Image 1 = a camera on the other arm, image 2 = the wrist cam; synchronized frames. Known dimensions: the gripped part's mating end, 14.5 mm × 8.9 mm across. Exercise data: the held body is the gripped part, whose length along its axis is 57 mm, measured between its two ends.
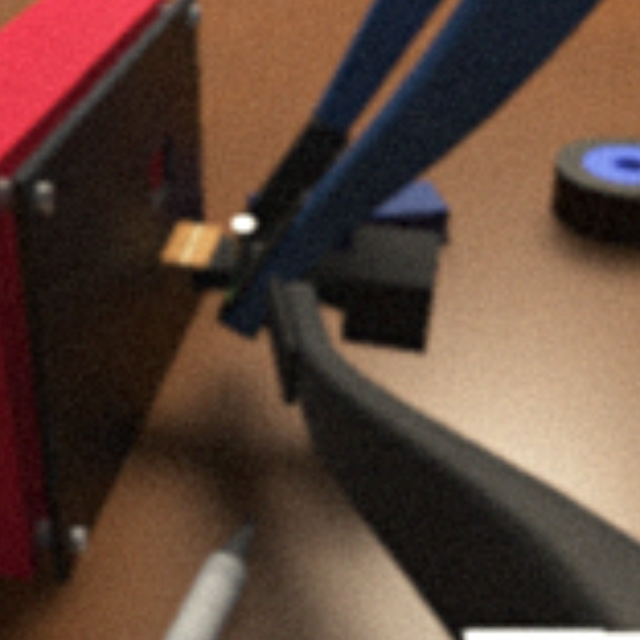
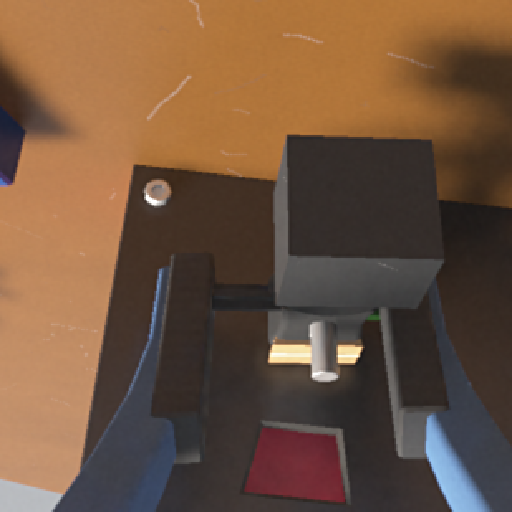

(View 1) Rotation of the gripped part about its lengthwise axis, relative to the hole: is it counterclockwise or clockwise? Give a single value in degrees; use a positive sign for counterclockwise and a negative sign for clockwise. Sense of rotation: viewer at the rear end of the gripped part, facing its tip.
6

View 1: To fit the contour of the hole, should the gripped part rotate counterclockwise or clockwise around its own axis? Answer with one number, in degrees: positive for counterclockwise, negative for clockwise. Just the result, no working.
-6

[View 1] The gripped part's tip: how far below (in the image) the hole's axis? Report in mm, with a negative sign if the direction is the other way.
18.1

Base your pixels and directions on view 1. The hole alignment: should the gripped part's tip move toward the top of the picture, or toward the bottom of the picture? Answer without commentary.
up

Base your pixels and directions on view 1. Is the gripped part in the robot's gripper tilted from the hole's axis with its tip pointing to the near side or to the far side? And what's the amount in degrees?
near side, 1°

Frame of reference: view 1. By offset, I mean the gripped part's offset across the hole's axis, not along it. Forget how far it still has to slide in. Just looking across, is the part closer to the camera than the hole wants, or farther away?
farther away

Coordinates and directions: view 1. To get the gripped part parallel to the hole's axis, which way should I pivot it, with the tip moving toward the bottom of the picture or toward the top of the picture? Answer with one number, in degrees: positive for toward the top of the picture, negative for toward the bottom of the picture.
-3

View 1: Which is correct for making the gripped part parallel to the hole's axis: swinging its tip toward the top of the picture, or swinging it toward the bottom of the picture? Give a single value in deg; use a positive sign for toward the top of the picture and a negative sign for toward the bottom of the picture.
-3
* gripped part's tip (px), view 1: (170, 257)
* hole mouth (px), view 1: (162, 172)
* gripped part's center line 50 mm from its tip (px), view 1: (400, 289)
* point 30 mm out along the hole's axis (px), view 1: (302, 183)
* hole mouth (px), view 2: (298, 462)
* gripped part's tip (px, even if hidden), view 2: (310, 338)
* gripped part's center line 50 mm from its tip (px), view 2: (355, 218)
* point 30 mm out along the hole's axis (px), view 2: (318, 423)
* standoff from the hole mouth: 1.0 mm
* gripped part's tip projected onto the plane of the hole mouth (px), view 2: (309, 340)
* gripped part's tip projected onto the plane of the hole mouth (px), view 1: (166, 256)
